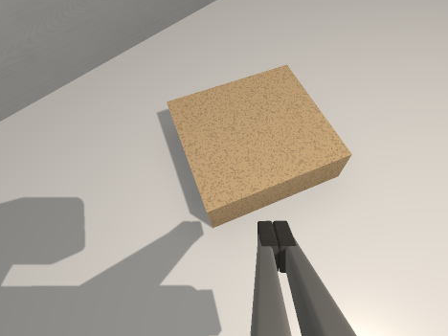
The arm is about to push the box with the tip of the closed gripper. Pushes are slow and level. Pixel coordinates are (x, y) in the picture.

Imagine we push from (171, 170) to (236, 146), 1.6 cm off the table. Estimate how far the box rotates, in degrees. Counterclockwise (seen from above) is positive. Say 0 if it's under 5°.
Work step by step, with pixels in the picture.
In the picture, it goes mostly right.
The center of mass is at (253, 139).
The push's line passes through the center of mass.
Pushing right, through the center of mass, slides it with almost no turn.
Answer: 0
